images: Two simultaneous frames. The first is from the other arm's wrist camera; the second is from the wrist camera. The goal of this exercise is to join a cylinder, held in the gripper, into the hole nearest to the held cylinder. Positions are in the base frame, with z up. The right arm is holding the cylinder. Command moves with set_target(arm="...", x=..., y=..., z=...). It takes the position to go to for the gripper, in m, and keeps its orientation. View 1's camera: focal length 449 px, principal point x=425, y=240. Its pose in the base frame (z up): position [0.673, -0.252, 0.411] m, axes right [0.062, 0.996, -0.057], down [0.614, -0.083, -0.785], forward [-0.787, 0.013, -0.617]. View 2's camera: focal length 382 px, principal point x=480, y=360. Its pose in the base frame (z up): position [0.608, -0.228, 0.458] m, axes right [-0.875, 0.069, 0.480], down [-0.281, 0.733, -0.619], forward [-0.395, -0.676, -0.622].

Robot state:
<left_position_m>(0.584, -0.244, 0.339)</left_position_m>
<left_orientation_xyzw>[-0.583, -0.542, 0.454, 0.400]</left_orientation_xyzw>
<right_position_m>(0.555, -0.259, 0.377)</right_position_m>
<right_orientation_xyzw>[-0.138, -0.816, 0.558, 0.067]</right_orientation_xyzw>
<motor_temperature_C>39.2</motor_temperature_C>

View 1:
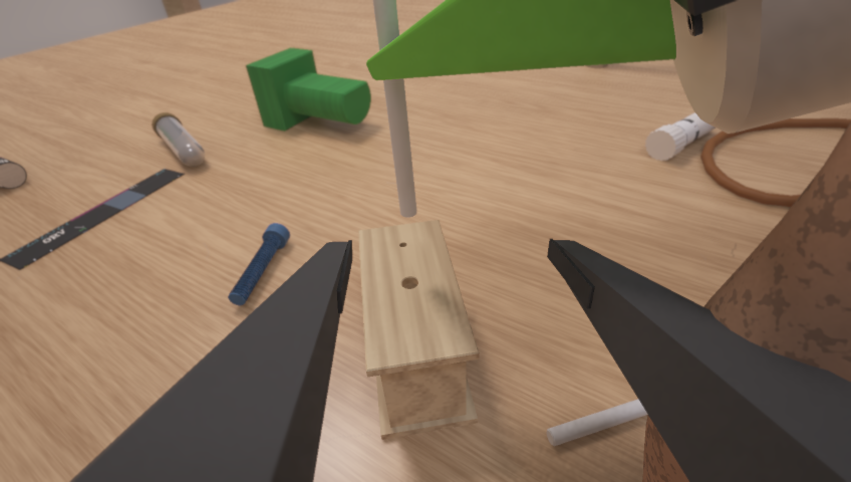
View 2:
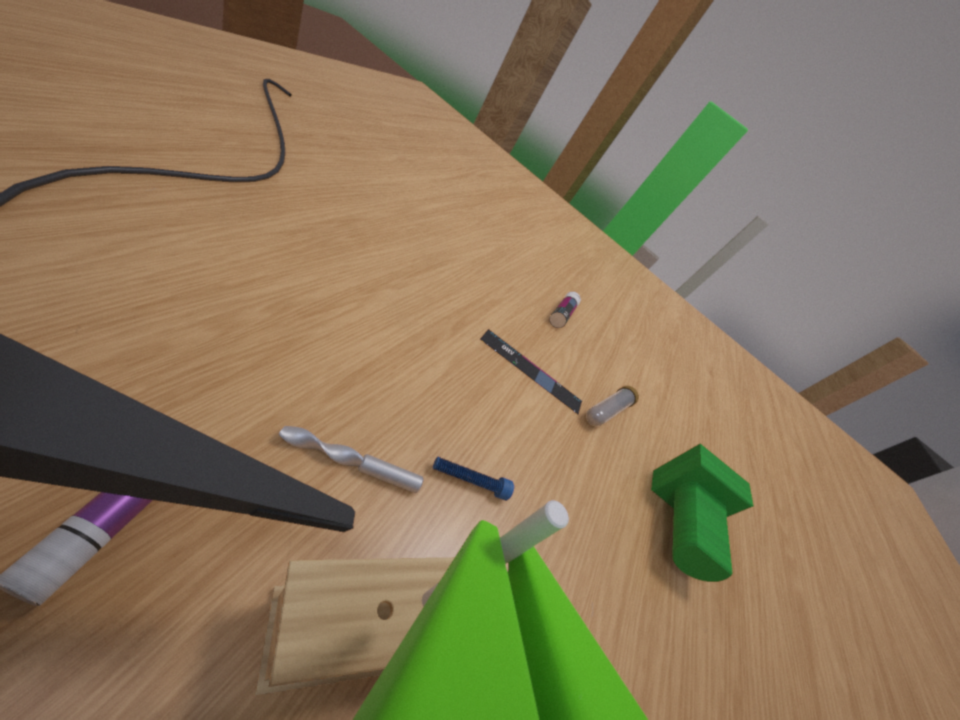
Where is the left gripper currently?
(0.584, -0.244, 0.339)
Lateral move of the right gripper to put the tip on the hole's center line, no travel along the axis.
set_target(arm="right", x=0.561, y=-0.261, z=0.377)
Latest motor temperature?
39.2 C
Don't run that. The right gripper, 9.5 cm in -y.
set_target(arm="right", x=0.555, y=-0.354, z=0.377)
